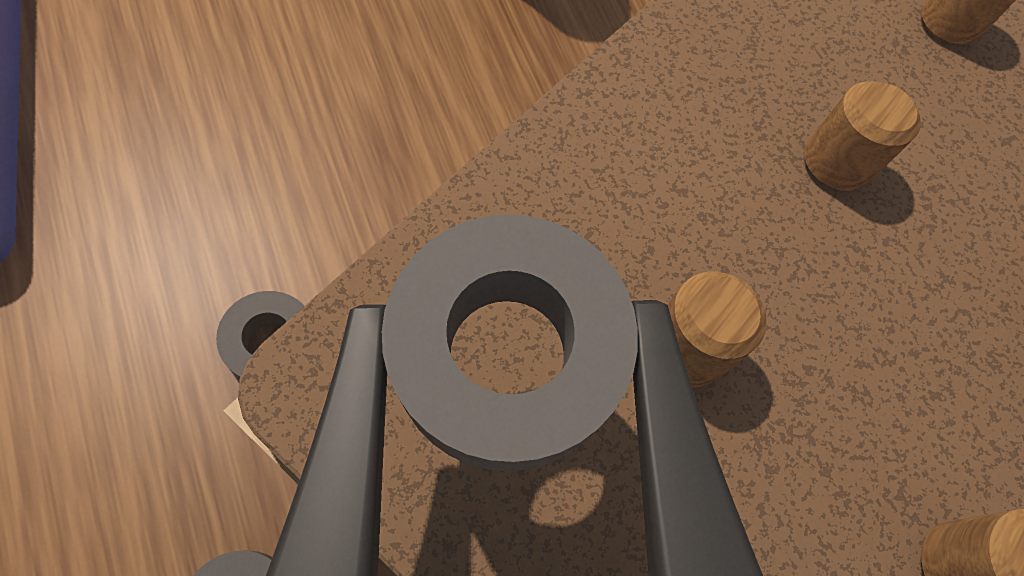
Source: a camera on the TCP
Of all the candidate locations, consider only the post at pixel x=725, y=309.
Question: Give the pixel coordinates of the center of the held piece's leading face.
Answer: [507, 355]
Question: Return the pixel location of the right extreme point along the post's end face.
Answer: [759, 310]
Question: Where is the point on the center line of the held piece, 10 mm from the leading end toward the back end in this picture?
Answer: [509, 337]
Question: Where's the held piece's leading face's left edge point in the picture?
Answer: [394, 353]
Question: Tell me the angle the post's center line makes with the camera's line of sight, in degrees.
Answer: 32
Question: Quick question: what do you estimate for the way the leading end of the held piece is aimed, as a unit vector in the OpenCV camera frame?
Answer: [-0.04, 0.34, 0.94]
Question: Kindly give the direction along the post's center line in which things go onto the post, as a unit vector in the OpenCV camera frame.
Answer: [-0.10, 0.41, 0.91]
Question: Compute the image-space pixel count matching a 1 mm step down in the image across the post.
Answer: 5.4
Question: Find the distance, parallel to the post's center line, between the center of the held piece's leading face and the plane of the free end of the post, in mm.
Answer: 8.1 mm
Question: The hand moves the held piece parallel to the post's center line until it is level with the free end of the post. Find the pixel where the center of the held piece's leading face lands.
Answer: [502, 371]
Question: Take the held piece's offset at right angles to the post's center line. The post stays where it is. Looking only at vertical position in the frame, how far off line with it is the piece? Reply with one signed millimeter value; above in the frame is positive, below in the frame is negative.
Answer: -12.3 mm
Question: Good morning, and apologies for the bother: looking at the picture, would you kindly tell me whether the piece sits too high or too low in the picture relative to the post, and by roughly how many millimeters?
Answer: Too low, by 12.3 mm
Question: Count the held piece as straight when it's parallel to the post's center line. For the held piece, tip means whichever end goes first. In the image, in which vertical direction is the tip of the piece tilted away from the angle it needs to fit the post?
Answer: Up
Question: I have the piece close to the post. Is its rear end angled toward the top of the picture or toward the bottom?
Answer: Bottom
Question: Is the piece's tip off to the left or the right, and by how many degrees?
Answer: The right, 3°
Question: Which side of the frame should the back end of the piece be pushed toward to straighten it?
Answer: Right
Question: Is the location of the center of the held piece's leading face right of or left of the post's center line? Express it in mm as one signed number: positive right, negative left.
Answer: -38.1
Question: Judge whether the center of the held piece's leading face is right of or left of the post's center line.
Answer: left
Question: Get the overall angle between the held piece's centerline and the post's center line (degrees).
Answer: 6
